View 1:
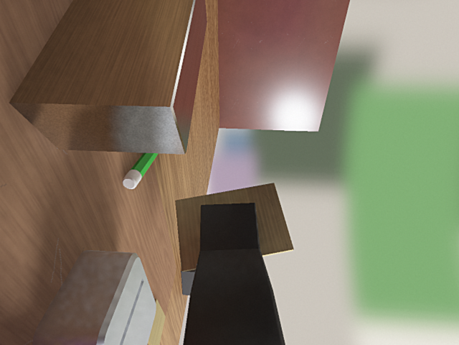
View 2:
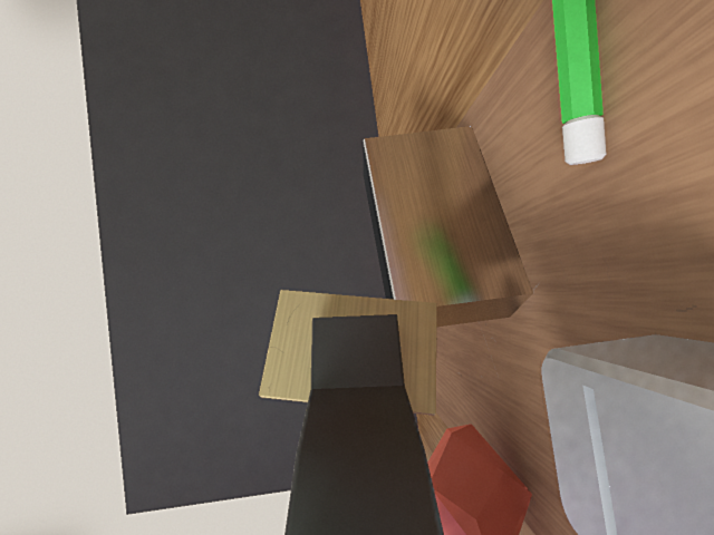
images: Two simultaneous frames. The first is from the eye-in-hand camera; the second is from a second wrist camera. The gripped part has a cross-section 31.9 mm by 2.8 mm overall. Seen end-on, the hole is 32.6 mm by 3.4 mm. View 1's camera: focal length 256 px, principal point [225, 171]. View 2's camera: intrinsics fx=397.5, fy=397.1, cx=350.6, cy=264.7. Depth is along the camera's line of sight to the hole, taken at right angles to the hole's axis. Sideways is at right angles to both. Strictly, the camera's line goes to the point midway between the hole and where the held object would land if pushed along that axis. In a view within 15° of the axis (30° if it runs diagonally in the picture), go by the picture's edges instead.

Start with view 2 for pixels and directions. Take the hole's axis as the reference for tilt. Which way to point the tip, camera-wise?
Away from the camera.

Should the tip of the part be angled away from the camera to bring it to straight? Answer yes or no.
yes

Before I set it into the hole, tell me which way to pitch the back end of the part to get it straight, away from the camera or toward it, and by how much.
Toward the camera by 2.0°

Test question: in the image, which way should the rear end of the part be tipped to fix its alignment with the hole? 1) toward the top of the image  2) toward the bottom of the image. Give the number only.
2

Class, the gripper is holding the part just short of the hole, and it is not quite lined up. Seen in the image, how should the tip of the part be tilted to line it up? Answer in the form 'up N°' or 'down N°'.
up 13.4°

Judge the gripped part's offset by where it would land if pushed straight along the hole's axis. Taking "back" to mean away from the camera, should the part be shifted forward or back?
forward

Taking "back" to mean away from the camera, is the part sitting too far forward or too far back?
too far back

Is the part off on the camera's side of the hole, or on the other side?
the other side

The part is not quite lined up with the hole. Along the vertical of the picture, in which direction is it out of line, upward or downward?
Upward

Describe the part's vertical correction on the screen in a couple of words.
Move it down

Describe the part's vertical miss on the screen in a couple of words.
Too far up
